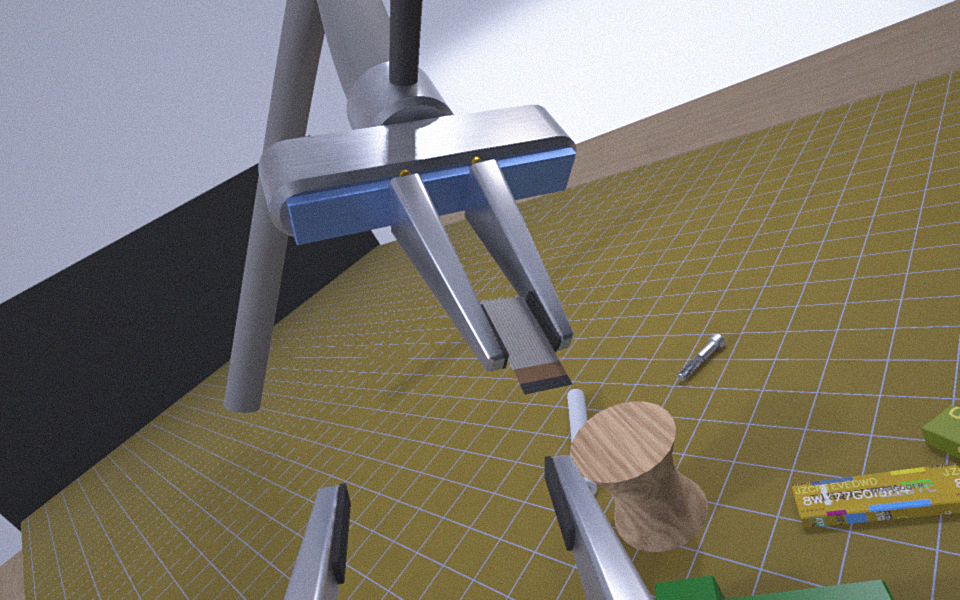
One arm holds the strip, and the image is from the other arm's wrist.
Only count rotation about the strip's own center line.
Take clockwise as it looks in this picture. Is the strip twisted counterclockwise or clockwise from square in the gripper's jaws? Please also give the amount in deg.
11° clockwise

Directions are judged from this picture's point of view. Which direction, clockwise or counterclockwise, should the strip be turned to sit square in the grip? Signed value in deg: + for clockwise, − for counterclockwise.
-11

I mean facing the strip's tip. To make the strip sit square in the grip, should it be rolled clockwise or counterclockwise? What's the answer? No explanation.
Counterclockwise

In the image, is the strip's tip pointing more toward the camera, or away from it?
Toward

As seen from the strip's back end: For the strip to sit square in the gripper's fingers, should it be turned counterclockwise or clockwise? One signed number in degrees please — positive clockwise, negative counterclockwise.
11
